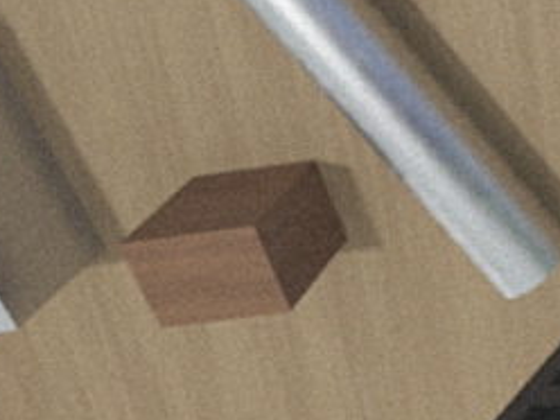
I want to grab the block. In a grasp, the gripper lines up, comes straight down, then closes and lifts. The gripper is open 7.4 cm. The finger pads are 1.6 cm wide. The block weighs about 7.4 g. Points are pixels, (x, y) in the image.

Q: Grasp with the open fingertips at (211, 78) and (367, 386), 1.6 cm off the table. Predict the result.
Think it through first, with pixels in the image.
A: Way in: clear.
The fingers overlap it by 0.7 cm from their tips.
Width at the pads: 1.9 cm
Once gripped, the pads press on it head-on.
Weight: about 7.4 g
Center of mass: (240, 241), 1.1 cm horizontally from the middle of where it's gripped
The pads can hold that.
Answer: It's held firmly, and lifts cleanly.
